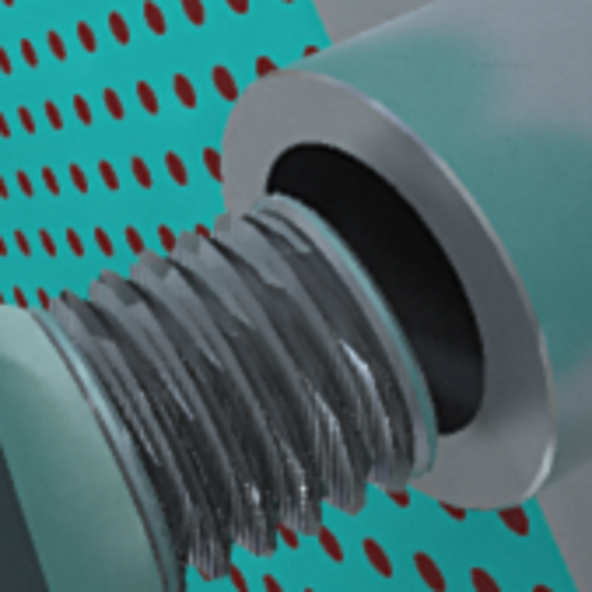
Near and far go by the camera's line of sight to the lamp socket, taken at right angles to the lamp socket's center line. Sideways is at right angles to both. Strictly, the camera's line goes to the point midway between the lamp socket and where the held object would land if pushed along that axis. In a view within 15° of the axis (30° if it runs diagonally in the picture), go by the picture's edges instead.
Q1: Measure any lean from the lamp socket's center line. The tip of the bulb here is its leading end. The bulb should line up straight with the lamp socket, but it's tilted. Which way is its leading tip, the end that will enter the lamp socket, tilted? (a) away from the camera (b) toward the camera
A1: b

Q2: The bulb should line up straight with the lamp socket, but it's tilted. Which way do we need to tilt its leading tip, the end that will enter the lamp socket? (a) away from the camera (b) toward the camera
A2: a

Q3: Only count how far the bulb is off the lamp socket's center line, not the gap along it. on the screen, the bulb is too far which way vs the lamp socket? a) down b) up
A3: a

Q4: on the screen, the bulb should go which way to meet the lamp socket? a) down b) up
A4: b

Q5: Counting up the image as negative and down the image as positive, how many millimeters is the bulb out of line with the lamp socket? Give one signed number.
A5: +2 mm
